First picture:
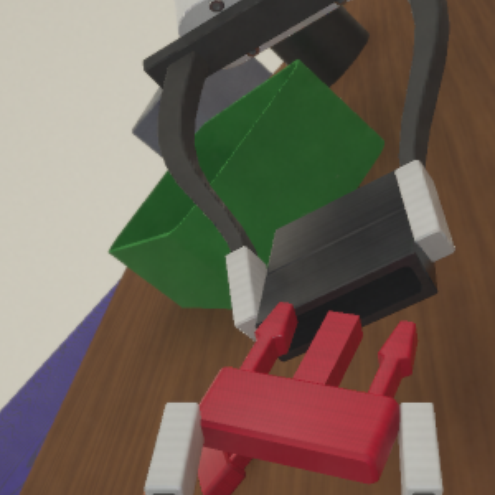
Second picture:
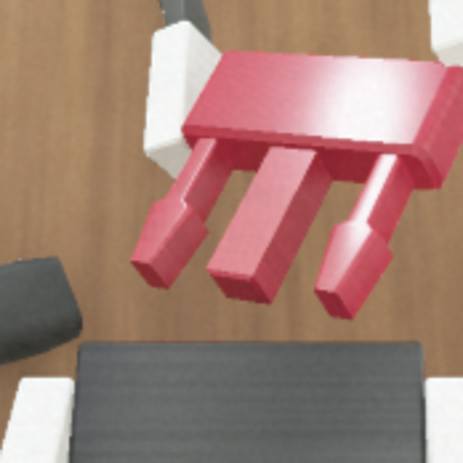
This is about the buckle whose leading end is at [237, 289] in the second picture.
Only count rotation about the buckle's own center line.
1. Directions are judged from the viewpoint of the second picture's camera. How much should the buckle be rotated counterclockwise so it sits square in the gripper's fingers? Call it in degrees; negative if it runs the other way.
9
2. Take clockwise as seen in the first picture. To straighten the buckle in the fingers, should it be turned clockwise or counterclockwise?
Clockwise
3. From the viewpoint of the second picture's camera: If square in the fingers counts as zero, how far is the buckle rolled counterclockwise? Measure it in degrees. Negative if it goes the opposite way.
-9
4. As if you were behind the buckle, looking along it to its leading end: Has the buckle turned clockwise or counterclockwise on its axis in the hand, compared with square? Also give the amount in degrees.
Counterclockwise, 9 deg
